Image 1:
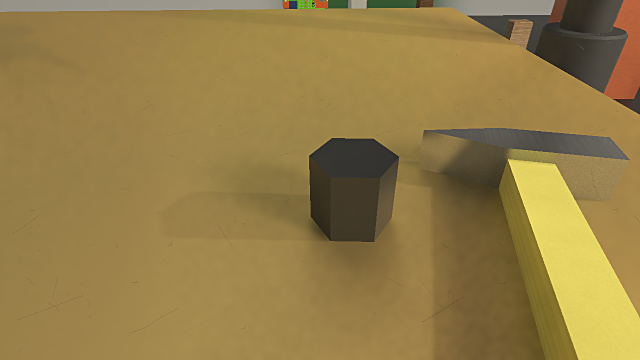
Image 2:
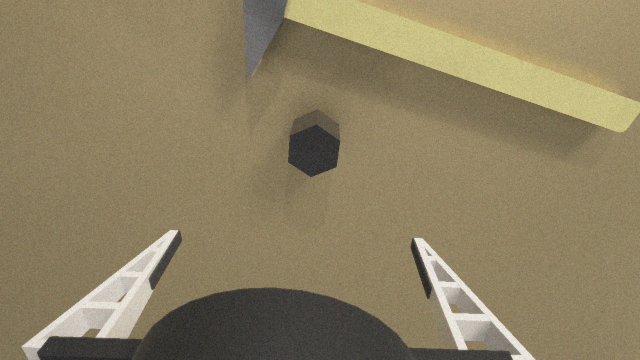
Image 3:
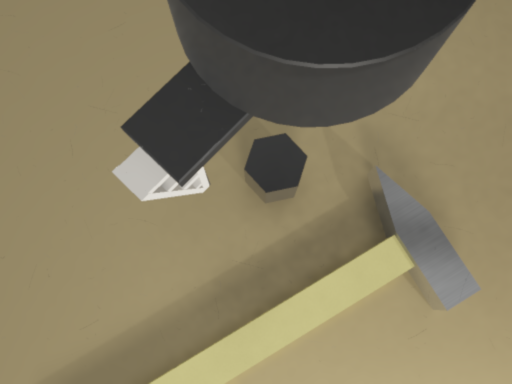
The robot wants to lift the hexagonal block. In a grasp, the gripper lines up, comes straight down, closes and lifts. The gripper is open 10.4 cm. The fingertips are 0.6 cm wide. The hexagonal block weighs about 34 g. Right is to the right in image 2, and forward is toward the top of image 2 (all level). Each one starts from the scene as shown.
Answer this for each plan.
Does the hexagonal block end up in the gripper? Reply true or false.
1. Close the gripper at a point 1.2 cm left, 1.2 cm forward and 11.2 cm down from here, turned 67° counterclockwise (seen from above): false
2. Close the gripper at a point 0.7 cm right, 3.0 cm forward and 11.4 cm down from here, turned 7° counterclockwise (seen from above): false
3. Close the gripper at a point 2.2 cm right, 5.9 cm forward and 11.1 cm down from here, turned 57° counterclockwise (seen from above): false
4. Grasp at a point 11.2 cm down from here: true
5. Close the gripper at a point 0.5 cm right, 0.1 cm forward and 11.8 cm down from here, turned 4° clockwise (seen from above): true
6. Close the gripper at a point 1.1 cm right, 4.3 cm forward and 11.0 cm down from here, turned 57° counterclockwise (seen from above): false
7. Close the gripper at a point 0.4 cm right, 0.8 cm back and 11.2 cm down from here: true
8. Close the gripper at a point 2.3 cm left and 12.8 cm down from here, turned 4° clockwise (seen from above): true
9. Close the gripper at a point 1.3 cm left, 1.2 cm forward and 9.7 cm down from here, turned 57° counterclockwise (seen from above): false
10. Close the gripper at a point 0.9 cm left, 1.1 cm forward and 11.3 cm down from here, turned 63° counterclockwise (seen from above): false
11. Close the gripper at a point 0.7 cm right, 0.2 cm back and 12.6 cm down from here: true
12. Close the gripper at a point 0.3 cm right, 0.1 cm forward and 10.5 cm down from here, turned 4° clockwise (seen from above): true
